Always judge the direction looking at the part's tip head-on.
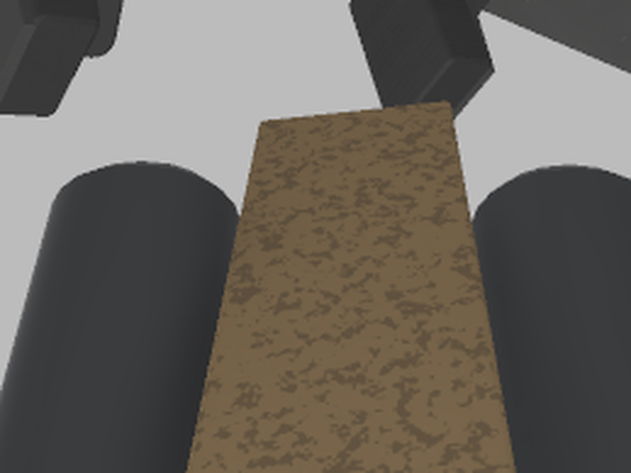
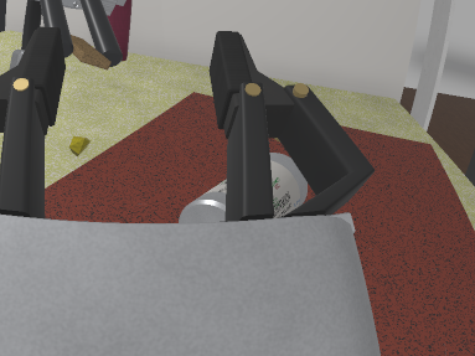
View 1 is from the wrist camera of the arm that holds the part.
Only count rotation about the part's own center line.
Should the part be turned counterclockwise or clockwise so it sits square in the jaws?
Counterclockwise
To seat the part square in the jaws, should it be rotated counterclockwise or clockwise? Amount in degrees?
7 deg counterclockwise
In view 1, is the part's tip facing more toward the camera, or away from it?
Away
